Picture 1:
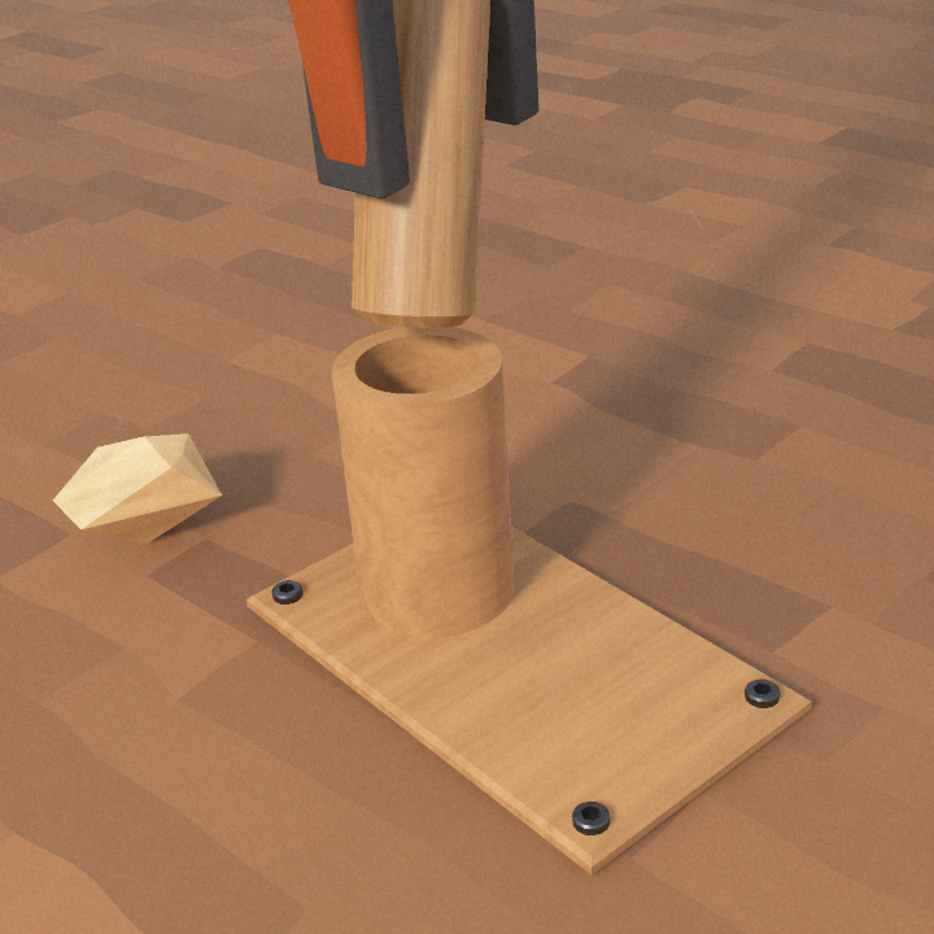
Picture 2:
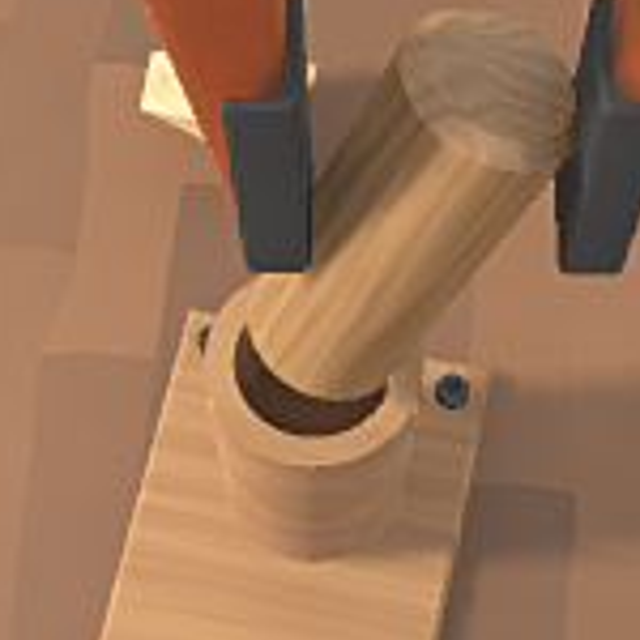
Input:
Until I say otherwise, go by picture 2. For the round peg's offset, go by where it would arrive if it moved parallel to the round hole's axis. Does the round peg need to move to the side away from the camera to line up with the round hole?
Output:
No
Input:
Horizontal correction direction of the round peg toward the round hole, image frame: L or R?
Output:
L
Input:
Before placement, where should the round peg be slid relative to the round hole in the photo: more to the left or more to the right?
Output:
It should be slid more to the left.
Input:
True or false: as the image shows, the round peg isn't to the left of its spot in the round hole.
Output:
True
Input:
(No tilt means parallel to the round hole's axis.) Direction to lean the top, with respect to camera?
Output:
Toward the camera.
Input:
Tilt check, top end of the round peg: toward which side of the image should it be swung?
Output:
Left
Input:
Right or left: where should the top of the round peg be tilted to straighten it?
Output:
left
